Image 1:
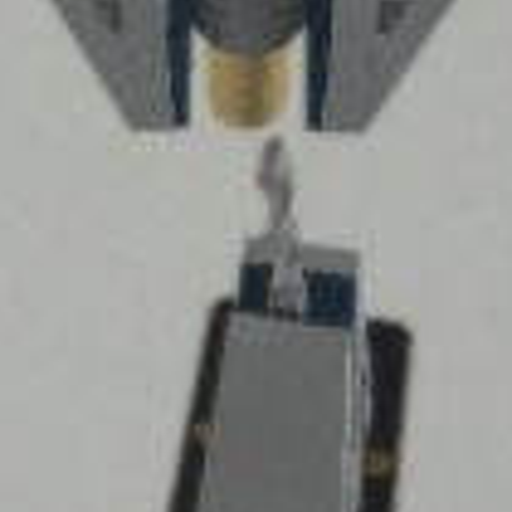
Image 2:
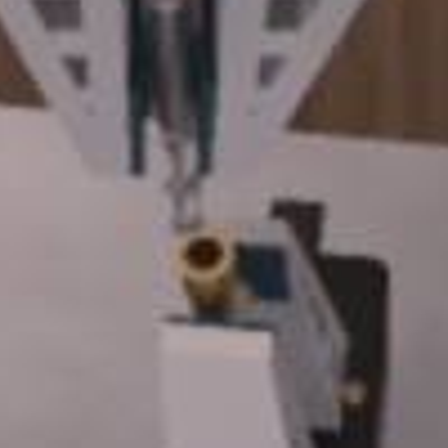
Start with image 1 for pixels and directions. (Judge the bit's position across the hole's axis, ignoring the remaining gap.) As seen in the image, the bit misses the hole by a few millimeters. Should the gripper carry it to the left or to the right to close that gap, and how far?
To the left, 2.8 mm
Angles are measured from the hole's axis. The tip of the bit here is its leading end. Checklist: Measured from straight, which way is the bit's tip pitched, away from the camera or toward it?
The tip is pitched 6° away from the camera.
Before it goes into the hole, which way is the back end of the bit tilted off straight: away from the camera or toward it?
The back end is tilted 6° toward the camera.
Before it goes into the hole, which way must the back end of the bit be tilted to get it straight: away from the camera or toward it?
The back end must be tilted 6° away from the camera.
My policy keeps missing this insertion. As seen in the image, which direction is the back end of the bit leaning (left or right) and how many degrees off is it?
Right, 5 degrees
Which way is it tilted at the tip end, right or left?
left
